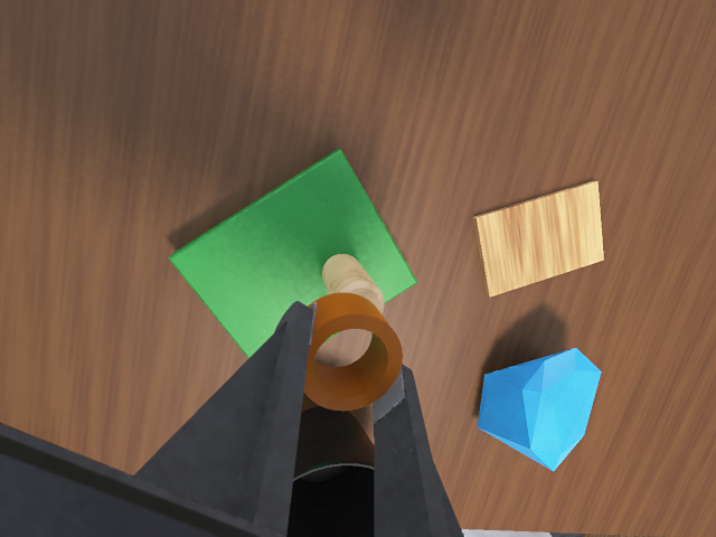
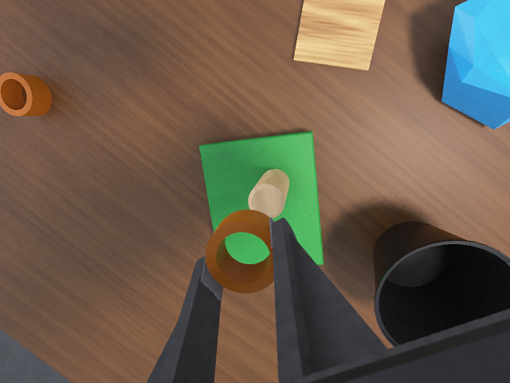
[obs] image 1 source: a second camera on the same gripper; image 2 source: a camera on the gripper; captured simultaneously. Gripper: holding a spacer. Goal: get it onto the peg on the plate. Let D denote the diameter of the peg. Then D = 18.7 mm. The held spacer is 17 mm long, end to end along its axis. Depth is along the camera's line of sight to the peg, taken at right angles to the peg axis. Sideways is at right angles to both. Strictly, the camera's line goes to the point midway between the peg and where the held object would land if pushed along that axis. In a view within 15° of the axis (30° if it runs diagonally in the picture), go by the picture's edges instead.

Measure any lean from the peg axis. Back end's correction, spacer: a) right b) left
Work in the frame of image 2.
b
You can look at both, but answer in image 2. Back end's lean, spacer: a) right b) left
a
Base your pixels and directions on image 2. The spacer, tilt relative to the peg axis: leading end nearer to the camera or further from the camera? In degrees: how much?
3 degrees further
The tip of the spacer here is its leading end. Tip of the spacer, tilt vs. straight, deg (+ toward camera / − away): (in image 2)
-3°
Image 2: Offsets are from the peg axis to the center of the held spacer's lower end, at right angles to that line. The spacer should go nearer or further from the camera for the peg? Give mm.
Nearer, 11.7 mm.
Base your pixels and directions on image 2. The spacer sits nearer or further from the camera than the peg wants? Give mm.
Further, 11.7 mm.
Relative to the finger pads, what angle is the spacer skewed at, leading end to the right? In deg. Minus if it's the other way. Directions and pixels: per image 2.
-4
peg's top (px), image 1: [361, 306]
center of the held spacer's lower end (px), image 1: [339, 336]
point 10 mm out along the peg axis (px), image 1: [366, 316]
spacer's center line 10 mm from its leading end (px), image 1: [346, 352]
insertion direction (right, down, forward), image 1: [-0.19, -0.26, 0.95]
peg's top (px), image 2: [265, 203]
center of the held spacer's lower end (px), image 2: [248, 241]
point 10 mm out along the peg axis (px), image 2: [263, 209]
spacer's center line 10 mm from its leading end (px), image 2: [245, 251]
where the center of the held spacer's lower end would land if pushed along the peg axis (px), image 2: [257, 223]
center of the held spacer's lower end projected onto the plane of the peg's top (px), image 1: [329, 309]
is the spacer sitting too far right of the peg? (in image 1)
no
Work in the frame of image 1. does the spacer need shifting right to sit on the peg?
yes
